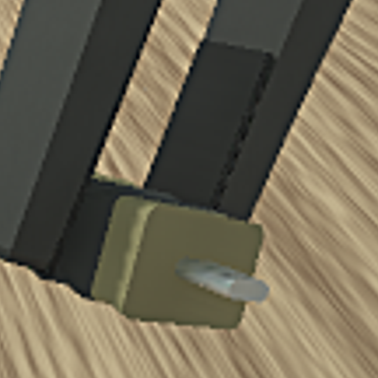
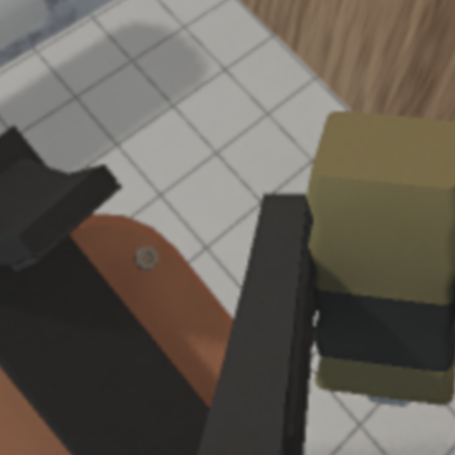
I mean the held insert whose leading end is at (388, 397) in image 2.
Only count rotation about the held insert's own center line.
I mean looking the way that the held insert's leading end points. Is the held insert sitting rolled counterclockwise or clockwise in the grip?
clockwise

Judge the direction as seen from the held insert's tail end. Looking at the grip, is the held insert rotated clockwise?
yes

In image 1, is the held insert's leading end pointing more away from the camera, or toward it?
toward

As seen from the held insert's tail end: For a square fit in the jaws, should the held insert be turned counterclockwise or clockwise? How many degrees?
counterclockwise, 8.0°
